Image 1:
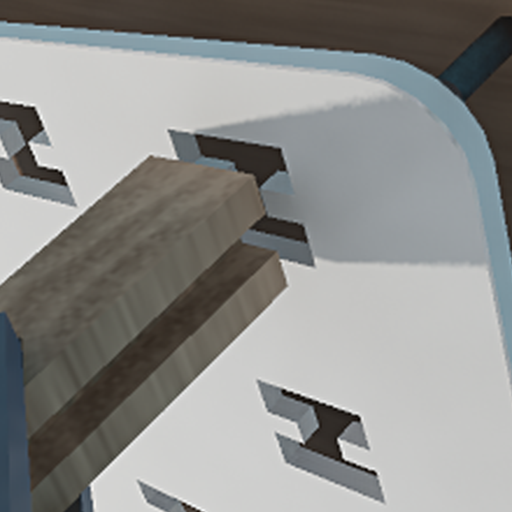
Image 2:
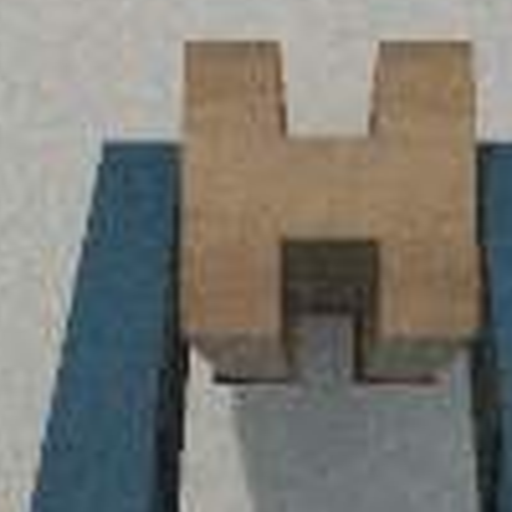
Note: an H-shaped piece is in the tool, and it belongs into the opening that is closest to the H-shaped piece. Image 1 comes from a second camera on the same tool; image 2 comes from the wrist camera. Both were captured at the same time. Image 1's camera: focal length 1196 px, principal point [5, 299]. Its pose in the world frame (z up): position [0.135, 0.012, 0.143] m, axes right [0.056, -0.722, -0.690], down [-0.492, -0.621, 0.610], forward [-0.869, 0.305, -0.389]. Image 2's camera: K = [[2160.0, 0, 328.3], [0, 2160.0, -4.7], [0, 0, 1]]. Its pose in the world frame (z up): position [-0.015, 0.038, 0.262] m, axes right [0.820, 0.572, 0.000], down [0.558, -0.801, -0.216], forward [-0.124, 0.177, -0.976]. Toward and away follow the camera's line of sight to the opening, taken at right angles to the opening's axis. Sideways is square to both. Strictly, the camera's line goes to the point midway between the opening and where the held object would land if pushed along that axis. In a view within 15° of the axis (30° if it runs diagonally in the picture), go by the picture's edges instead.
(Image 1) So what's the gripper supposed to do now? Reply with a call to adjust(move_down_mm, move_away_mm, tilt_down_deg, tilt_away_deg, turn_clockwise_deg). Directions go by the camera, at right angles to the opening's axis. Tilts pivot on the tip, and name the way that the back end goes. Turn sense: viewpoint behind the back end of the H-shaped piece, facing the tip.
adjust(-0.1, 0.4, 0, 0, 0)
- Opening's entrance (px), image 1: [240, 197]
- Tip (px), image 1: [218, 219]
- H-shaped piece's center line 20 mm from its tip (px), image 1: [139, 293]
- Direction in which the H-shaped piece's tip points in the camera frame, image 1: [0.69, -0.61, 0.39]
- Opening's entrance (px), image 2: [325, 270]
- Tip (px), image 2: [327, 268]
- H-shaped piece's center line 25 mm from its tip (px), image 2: [327, 243]
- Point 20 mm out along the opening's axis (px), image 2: [325, 252]
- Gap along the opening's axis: 6 mm
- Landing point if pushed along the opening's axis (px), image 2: [327, 274]
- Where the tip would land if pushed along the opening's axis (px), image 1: [242, 197]
